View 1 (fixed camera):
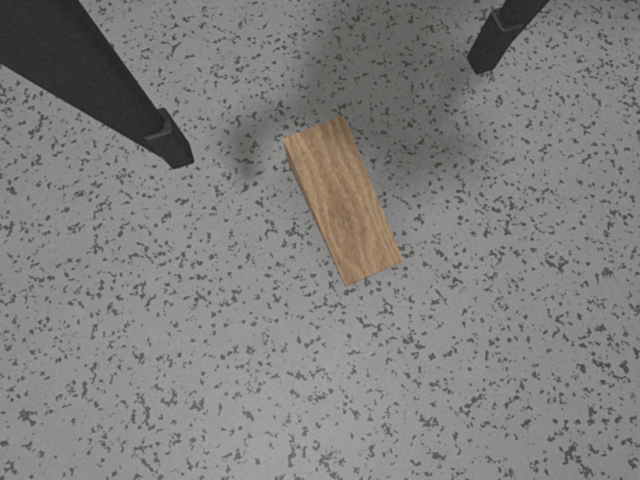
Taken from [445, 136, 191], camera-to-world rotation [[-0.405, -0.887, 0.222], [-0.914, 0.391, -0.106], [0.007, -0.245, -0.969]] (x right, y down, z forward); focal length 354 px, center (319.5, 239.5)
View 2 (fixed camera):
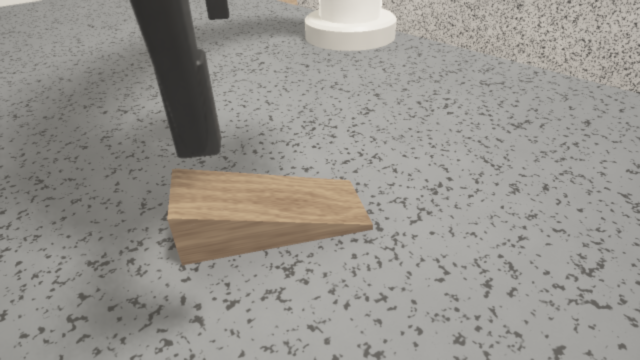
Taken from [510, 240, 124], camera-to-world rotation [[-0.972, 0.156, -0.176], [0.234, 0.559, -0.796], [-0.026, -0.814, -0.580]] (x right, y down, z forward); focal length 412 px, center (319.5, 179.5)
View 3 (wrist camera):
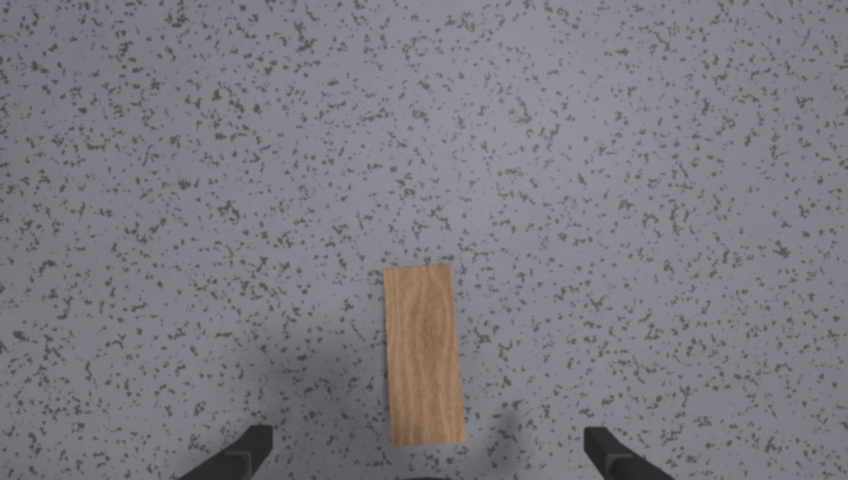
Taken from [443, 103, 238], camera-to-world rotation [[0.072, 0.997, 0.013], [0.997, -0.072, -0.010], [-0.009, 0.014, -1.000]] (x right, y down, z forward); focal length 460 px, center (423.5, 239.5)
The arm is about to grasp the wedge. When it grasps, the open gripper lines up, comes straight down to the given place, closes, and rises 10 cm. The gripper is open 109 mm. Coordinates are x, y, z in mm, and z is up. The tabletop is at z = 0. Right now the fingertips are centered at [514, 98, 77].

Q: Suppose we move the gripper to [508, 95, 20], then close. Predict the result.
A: The fingers miss it, and close on air.

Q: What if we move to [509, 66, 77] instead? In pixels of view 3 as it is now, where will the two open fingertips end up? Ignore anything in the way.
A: [182, 429] and [491, 431]

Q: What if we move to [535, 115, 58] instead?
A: [338, 465] and [616, 467]
